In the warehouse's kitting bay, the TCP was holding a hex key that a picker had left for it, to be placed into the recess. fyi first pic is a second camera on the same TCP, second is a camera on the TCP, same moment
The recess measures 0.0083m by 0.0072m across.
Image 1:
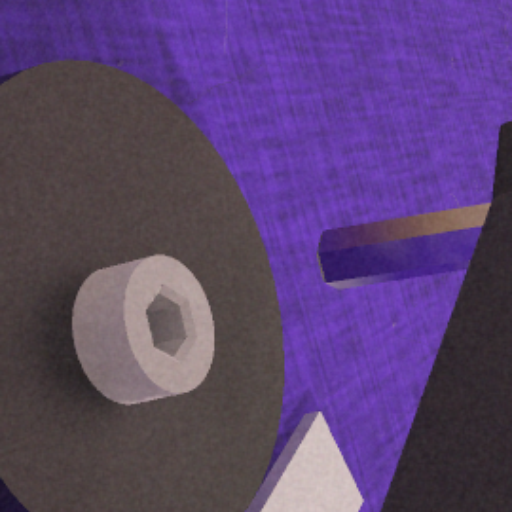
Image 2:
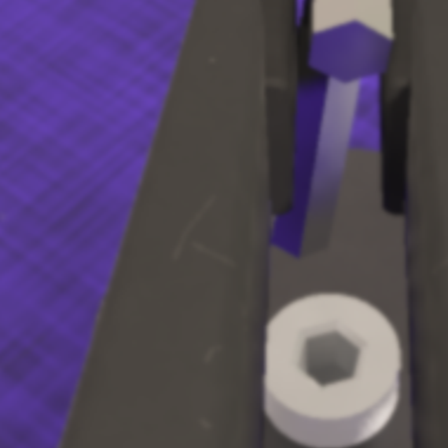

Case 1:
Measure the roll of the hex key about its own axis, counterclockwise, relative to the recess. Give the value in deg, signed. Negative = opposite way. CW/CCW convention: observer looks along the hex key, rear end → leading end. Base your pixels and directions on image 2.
13

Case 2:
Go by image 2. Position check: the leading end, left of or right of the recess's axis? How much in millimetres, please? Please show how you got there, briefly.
Leading end at (299, 234), recess at (329, 354)
Gap along the axis ≈ 23.1 mm
Pushed straight in, it lands at (303, 347)
Its miss has a component of 25.7 px left
Scale that way ≈ 8.07 px/mm
Offset = 25.7 / 8.07 = 3.2 mm
Final answer: 3.2 mm left

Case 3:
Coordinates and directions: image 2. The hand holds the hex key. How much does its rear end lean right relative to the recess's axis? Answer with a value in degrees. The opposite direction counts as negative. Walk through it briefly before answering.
Leading end at (299, 234)
30 mm back along its center line: (331, 41)
If it were straight, that would be at (293, 46)
The difference has a component of 38.2 px right
At about 10.36 px/mm, that's 38.2 / 10.36 = 3.7 mm
Its rear end leans asin(3.7 / 30) = 7° that way, so its leading end points left
Final answer: 7

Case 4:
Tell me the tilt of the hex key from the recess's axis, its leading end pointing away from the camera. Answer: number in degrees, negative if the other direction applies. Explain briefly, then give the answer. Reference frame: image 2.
Leading end at (299, 234)
30 mm back along its center line: (331, 41)
If it were straight, that would be at (293, 46)
The difference has a component of 5.8 px farther from the camera
At about 7.35 px/mm, that's 5.8 / 7.35 = 0.8 mm
Its rear end leans asin(0.8 / 30) = 2° that way, so its leading end points closer to the camera
Final answer: -2

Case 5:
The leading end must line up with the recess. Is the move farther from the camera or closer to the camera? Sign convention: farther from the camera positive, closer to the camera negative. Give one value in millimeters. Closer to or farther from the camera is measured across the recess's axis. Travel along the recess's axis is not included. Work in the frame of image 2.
-1.1
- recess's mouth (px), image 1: (172, 323)
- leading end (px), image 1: (327, 260)
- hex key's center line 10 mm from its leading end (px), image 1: (408, 247)
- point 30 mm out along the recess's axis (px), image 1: (390, 272)
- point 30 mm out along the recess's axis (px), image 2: (327, 203)
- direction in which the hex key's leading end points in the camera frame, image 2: [-0.12, 0.73, 0.67]
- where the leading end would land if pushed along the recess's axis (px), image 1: (159, 301)

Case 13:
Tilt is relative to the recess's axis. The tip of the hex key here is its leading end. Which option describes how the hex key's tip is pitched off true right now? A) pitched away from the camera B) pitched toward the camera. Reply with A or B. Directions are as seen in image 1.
B

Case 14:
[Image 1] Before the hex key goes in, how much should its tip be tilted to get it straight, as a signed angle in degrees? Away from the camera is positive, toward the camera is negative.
+6°
